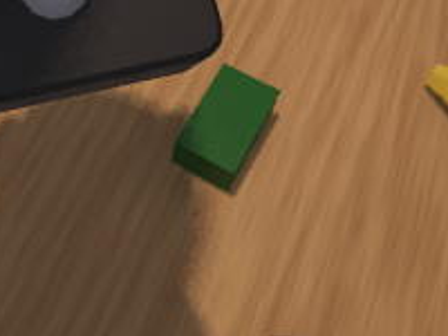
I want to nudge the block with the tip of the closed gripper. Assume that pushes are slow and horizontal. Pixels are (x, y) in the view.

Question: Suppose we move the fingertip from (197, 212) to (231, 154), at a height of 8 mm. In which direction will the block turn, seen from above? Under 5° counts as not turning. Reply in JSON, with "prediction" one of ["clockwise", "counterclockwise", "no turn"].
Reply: {"prediction": "counterclockwise"}

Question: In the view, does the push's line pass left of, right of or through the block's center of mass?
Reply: Right of it

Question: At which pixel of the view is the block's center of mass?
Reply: (225, 126)

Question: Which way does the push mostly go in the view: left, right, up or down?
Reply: up
